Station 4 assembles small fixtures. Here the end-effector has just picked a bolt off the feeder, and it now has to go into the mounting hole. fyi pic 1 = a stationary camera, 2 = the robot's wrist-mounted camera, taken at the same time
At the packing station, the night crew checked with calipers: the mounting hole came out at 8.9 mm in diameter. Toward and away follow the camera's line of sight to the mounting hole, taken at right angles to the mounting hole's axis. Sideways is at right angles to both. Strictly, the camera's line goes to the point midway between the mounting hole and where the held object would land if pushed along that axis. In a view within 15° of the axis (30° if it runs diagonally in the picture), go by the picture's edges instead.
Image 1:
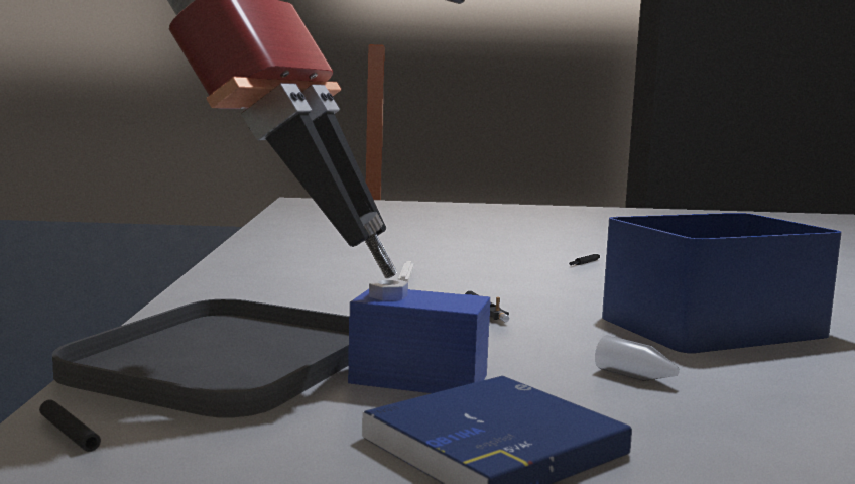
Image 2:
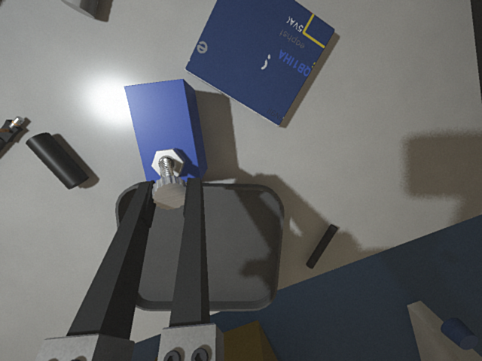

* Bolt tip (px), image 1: (391, 275)
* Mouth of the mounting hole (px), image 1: (388, 282)
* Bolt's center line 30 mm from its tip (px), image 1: (365, 229)
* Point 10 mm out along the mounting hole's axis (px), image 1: (389, 264)
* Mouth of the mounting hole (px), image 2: (167, 164)
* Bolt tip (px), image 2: (165, 163)
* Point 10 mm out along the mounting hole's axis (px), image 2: (162, 166)
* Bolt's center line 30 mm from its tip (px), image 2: (170, 190)
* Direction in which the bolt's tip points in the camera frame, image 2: [-0.36, -0.58, 0.73]
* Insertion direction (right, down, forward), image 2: [-0.04, -0.24, 0.97]
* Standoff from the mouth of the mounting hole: 4.4 mm
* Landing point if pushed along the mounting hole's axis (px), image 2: (167, 162)
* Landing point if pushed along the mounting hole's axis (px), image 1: (391, 282)

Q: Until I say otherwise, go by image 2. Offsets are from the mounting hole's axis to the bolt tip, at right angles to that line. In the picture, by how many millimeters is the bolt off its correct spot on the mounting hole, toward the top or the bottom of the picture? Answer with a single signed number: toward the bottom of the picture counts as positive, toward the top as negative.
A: -1.3 mm

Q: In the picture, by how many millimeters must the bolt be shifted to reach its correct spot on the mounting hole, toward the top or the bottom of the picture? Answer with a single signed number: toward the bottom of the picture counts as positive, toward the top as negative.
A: +1.3 mm

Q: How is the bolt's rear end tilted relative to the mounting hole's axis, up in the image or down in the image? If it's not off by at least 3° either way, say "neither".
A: Down

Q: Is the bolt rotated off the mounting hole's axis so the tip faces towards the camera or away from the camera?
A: Away

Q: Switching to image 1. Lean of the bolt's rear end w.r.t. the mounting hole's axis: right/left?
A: Left

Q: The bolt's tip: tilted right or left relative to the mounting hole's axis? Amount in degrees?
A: Right, 28.7°

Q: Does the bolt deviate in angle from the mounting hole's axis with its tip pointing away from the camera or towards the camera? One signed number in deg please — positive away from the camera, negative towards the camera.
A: 9.4
